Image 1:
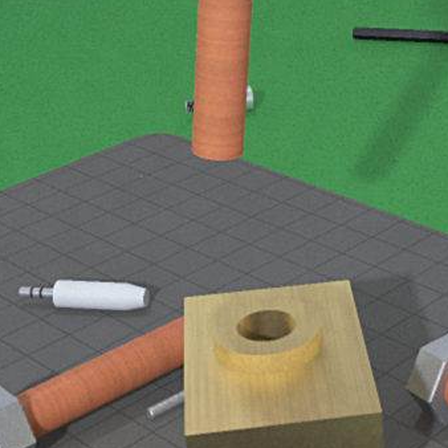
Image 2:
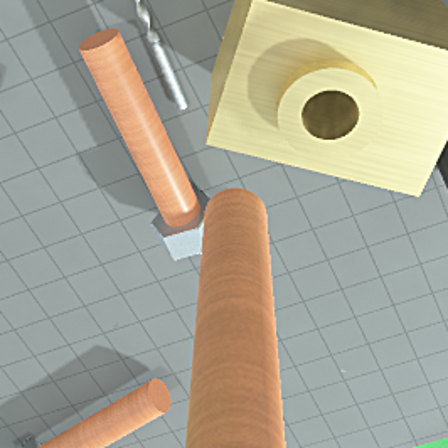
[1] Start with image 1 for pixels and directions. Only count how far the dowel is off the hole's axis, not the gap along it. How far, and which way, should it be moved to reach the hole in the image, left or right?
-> 8.3 mm right

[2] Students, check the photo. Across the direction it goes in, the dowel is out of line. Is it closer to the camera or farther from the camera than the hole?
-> Farther

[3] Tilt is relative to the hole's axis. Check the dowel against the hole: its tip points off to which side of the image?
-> Left

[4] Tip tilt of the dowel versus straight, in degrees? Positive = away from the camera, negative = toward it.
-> -2.0°

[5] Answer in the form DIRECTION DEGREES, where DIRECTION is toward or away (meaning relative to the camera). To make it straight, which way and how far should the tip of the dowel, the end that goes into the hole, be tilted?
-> away 2.0

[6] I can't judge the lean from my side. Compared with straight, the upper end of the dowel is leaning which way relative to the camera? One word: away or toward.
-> away
